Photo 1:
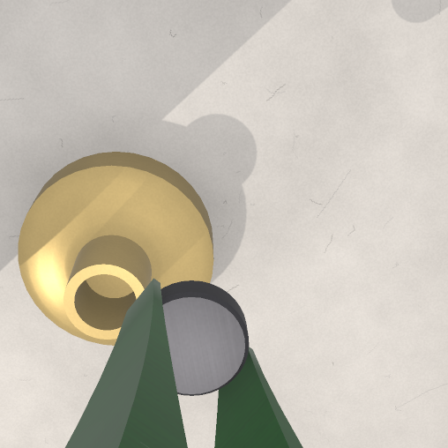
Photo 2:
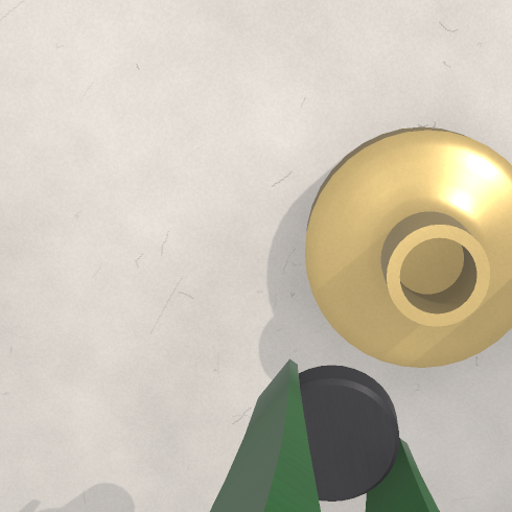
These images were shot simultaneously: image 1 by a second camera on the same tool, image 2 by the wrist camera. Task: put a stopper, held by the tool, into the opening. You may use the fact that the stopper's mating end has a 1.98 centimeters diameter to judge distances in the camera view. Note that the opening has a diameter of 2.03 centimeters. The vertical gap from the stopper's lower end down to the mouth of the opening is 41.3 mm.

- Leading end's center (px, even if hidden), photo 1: (191, 306)
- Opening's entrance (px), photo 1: (105, 302)
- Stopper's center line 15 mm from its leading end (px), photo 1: (191, 329)
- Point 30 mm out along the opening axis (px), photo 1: (94, 348)
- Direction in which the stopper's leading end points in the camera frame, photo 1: [0.00, -0.35, 0.94]
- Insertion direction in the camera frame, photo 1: [0.01, -0.42, 0.91]
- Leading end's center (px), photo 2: (331, 396)
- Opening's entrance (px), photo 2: (438, 276)
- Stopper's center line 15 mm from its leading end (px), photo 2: (331, 422)
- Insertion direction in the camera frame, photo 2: [-0.01, -0.28, 0.96]
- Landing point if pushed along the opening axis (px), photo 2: (330, 347)
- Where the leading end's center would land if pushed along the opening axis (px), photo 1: (193, 248)
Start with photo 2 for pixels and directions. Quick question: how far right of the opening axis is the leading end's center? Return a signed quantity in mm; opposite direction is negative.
-28.5
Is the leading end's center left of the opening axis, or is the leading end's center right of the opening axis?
Left
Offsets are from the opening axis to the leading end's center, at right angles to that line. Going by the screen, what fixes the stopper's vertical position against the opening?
Bring it higher
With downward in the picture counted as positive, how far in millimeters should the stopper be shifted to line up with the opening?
-19.3 mm
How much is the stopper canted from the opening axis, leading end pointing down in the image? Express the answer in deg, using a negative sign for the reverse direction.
-4.2
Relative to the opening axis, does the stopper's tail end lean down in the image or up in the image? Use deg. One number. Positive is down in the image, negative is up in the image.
4.2
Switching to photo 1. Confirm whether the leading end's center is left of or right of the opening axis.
Right
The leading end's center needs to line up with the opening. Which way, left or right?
Left
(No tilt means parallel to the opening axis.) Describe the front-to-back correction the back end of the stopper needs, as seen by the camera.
Leaning away from the camera
